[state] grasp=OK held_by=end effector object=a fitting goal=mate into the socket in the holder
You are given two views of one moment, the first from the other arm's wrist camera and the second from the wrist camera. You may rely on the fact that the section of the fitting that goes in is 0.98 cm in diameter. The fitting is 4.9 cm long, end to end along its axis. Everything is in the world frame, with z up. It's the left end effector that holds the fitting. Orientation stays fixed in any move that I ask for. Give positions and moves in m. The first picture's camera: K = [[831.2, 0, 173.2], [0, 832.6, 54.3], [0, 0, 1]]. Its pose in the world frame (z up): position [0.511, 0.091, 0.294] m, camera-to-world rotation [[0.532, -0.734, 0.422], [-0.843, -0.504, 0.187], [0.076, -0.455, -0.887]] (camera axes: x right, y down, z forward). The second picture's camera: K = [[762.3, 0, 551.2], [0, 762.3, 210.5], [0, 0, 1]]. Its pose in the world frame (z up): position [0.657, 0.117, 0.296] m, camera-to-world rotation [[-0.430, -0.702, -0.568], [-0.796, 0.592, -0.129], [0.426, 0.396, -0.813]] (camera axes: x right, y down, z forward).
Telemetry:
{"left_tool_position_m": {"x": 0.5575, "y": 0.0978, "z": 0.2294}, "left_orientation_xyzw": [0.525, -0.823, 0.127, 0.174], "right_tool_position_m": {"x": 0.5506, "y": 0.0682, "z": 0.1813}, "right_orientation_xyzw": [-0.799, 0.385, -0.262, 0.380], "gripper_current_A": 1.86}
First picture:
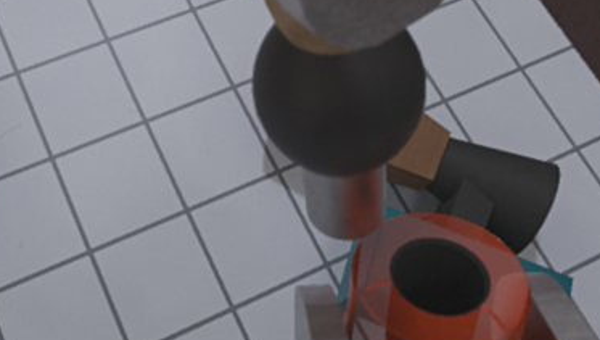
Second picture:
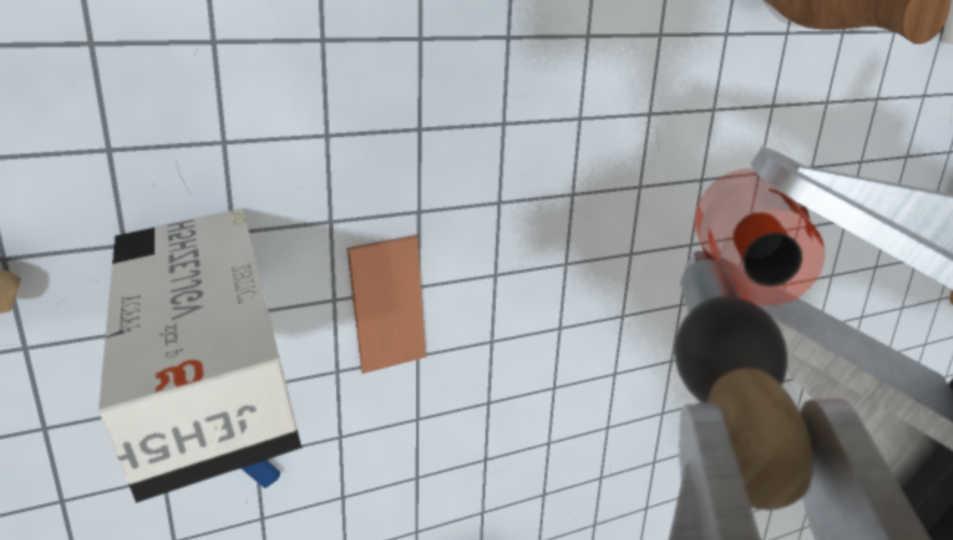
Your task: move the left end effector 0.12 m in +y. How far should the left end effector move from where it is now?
{"x": 0.0000, "y": 0.1200, "z": 0.0000}

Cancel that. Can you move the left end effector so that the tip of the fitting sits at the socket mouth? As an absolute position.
{"x": 0.5548, "y": 0.0854, "z": 0.2336}
